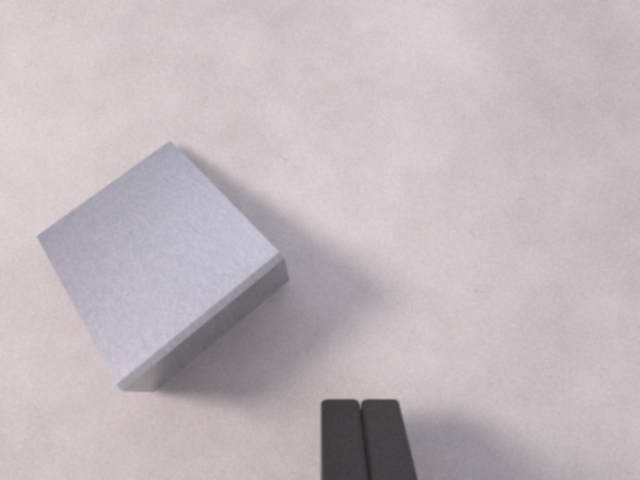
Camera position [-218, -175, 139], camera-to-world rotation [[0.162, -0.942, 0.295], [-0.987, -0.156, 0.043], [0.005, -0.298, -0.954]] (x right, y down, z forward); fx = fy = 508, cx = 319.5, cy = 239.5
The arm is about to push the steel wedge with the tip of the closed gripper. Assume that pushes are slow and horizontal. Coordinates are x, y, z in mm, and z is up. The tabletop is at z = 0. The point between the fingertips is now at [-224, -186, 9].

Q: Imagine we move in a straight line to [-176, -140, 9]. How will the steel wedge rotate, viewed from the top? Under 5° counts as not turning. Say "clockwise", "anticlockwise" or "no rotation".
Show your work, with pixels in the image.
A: The push goes from [358, 432] to [214, 218].
In the image, it goes mostly up.
The center of mass is at [171, 271].
The push's line passes right of the center of mass.
Pushing up, right of the center of mass, turns it counterclockwise.
Answer: anticlockwise

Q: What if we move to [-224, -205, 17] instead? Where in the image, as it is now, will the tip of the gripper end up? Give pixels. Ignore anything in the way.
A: [444, 449]
